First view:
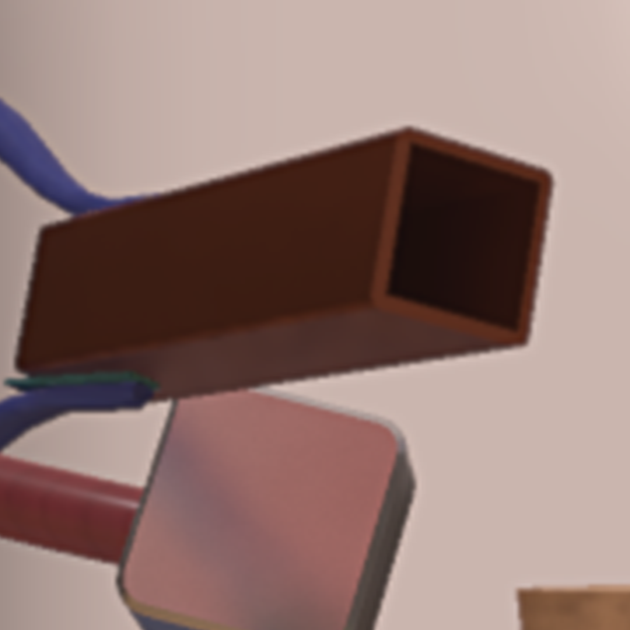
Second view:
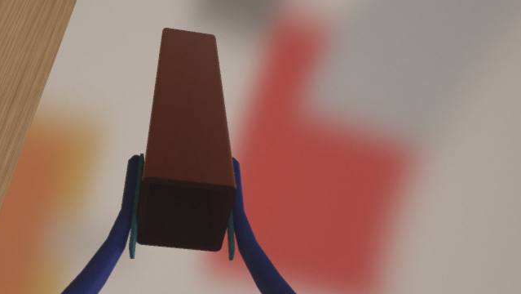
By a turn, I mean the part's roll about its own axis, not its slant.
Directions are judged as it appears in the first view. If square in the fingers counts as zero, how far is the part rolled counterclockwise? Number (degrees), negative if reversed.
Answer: 7
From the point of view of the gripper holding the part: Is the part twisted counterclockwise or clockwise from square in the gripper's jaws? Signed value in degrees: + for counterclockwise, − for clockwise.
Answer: -7
